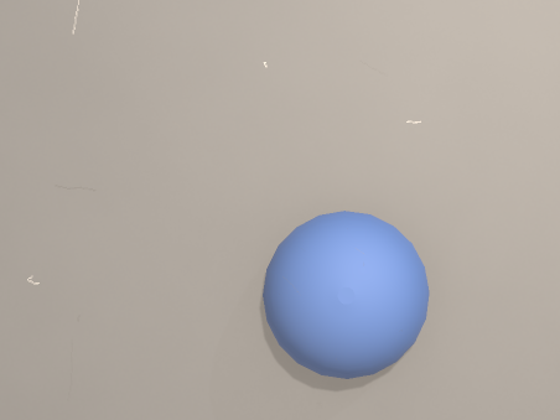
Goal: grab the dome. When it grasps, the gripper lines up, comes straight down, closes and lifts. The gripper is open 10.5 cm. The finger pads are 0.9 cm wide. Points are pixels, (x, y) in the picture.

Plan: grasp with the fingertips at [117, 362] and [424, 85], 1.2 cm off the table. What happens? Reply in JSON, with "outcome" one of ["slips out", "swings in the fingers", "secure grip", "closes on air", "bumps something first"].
{"outcome": "closes on air"}
